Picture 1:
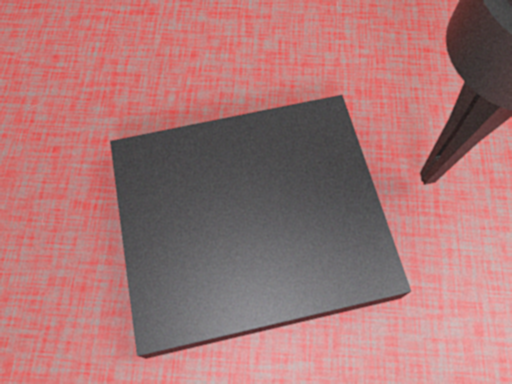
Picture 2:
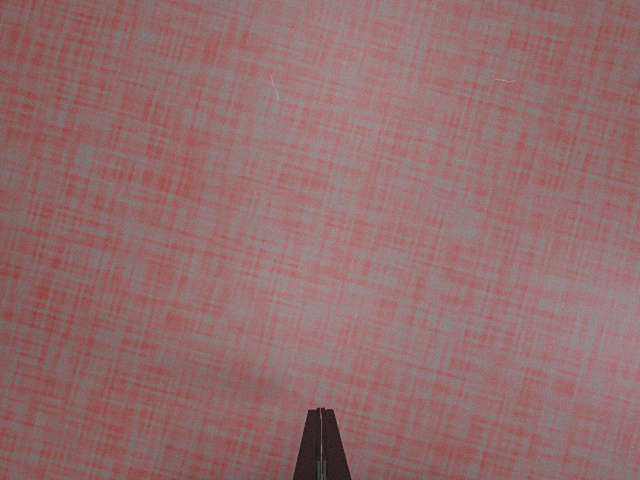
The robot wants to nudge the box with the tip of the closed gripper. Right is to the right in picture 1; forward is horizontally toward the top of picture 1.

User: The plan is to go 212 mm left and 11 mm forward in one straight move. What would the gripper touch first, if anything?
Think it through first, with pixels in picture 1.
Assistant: Path of the gripper's tip: (426, 179) to (104, 165)
Height above the table: 14 mm to 14 mm
After 36 mm, a finger hits the box at (371, 178).
Answer: The box
